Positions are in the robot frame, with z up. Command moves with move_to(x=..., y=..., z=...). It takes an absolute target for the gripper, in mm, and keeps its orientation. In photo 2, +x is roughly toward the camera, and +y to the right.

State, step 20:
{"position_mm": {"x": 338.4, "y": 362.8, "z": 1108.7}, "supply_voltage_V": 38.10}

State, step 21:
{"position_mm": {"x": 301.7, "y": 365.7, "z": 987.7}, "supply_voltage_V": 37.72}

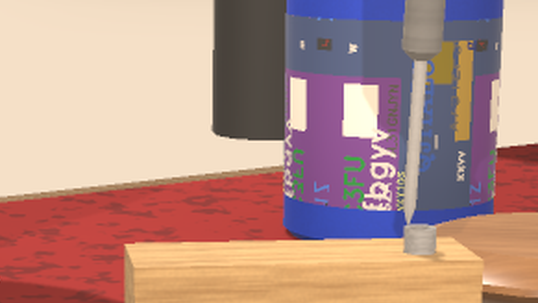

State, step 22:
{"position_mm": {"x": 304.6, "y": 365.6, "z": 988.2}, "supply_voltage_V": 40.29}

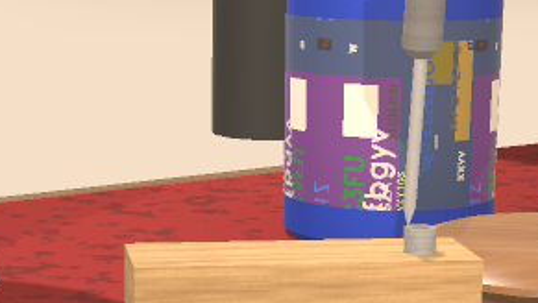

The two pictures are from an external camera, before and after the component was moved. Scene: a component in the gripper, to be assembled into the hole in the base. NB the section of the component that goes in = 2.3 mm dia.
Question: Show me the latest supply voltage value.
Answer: 40.29 V

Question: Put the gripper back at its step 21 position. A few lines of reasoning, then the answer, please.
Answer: Now at {"x": 304.6, "y": 365.6, "z": 988.2}
Move by {"x": -2.9, "y": 0.1, "z": -0.5}
x: 304.6 - 2.9 = 301.7
y: 365.6 + 0.1 = 365.7
z: 988.2 - 0.5 = 987.7
Answer: move_to(x=301.7, y=365.7, z=987.7)
